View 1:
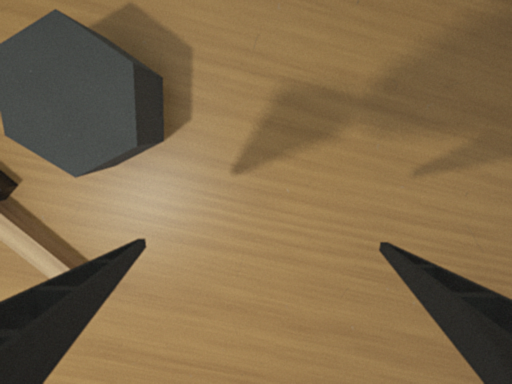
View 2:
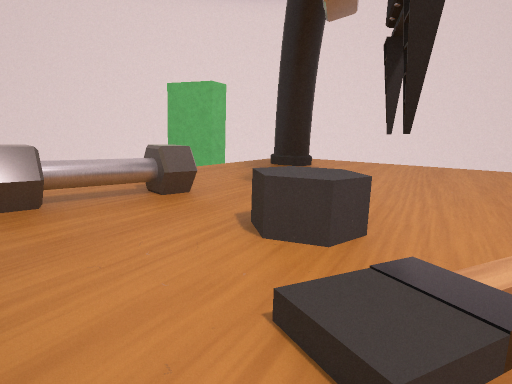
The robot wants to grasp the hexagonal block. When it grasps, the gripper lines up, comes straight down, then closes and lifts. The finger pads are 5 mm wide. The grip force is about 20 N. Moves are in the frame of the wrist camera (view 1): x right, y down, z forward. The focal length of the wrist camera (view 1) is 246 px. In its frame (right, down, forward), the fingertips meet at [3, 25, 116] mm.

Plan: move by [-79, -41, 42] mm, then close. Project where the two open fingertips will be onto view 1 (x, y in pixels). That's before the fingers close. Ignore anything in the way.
[53, 165] and [223, 167]

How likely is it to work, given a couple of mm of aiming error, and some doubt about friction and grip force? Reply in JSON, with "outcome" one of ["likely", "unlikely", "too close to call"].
{"outcome": "unlikely"}
